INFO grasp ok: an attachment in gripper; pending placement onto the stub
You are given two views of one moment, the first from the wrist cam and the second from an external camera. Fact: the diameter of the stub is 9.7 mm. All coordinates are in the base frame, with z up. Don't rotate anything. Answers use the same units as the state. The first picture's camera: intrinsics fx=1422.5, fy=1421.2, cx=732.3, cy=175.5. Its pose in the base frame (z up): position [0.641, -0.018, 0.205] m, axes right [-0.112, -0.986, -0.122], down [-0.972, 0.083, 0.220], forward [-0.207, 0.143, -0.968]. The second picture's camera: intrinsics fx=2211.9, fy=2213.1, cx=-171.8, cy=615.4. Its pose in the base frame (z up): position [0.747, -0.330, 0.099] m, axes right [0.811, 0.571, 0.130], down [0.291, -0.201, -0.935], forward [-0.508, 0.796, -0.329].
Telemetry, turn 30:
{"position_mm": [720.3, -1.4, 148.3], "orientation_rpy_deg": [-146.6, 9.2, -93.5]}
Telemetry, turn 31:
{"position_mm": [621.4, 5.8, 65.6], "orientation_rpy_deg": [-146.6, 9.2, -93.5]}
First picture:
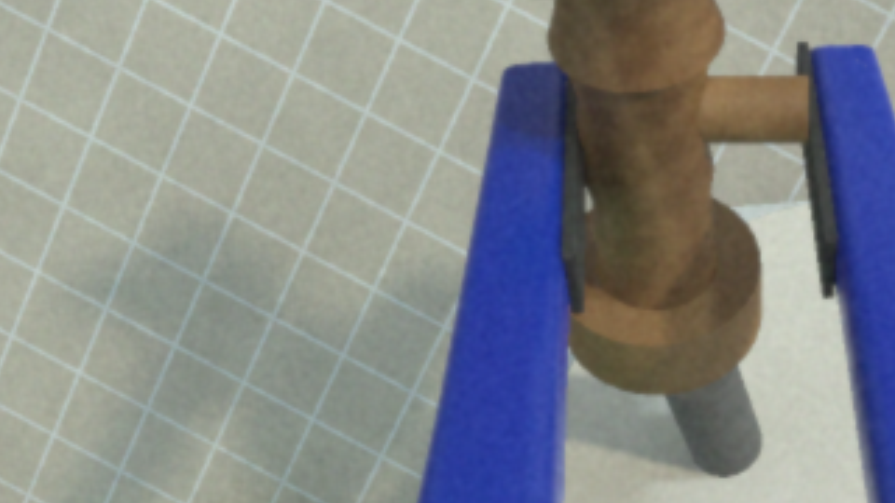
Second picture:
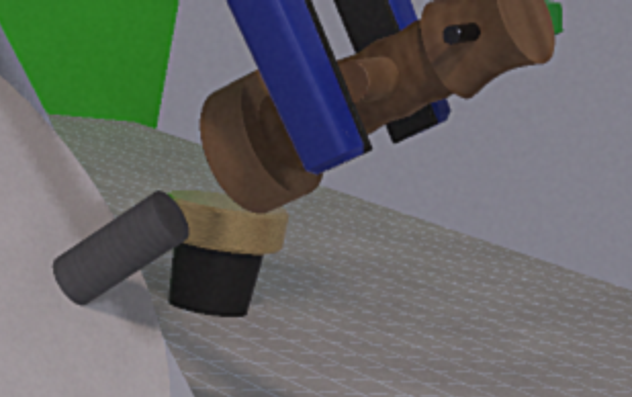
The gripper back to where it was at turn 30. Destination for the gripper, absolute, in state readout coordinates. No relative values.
[720.3, -1.4, 148.3]
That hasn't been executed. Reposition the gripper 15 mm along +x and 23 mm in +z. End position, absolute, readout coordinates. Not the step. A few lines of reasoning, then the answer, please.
Now at [621.4, 5.8, 65.6]
Move by [15.0, 0.0, 23.0]
x: 621.4 + 15.0 = 636.4
y: 5.8 + 0.0 = 5.8
z: 65.6 + 23.0 = 88.6
Answer: [636.4, 5.8, 88.6]
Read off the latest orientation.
[-146.6, 9.2, -93.5]
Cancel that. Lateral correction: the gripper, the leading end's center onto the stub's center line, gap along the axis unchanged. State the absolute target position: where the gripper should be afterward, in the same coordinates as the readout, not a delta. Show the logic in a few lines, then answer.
Now at [621.4, 5.8, 65.6]
Move by [1.6, -0.5, -1.8]
x: 621.4 + 1.6 = 623.0
y: 5.8 - 0.5 = 5.3
z: 65.6 - 1.8 = 63.8
Answer: [623.0, 5.3, 63.8]
